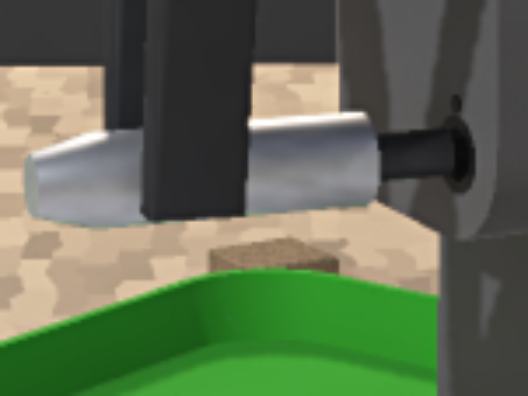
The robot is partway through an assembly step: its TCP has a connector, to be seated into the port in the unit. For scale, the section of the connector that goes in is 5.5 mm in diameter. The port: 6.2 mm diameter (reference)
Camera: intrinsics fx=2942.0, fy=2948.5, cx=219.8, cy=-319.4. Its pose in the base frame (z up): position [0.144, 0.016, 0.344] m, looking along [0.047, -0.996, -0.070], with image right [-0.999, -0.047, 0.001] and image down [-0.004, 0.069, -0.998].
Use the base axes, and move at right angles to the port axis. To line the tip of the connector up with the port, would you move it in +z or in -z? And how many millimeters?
0.3 mm -z

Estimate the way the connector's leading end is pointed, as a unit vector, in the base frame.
[-0.93, -0.36, 0.00]

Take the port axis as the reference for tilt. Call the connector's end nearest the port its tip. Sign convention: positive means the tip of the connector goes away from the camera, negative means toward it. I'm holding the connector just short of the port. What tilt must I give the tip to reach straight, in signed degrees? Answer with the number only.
5

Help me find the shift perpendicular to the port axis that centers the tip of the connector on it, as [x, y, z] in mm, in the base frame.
[-0.2, 0.5, -0.3]

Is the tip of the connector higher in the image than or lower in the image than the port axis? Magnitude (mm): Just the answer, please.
0.4 mm higher

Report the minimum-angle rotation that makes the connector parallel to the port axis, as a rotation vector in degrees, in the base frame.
[0, 0, 5]
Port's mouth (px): (457, 154)
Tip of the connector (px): (452, 151)
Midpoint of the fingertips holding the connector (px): (172, 199)
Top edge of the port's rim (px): (454, 127)
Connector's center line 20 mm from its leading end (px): (288, 164)
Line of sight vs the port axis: 63°
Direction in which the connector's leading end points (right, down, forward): [0.95, -0.03, 0.32]

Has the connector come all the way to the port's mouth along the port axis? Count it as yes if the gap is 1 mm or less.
Yes
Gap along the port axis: 0.3 mm
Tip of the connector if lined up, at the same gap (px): (454, 154)
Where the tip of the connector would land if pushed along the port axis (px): (454, 151)
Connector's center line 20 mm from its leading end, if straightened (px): (293, 167)
